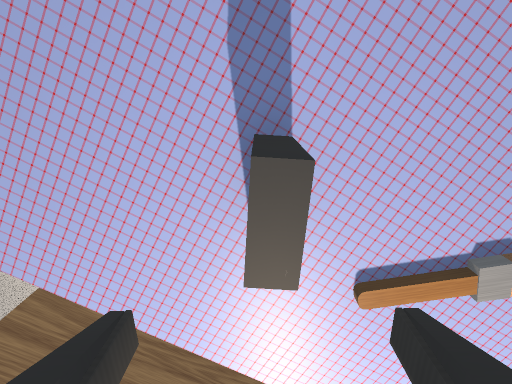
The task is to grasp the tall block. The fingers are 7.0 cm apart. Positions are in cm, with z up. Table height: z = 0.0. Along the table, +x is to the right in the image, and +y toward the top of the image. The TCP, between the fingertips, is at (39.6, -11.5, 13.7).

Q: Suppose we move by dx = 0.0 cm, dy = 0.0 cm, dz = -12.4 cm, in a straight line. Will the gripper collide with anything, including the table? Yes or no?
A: Yes

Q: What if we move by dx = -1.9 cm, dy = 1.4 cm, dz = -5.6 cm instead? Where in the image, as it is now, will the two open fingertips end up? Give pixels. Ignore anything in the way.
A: (142, 204) and (295, 201)

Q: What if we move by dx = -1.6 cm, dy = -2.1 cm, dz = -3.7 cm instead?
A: (143, 298) and (306, 296)

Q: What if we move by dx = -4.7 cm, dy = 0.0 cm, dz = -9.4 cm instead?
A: (125, 204) and (240, 202)
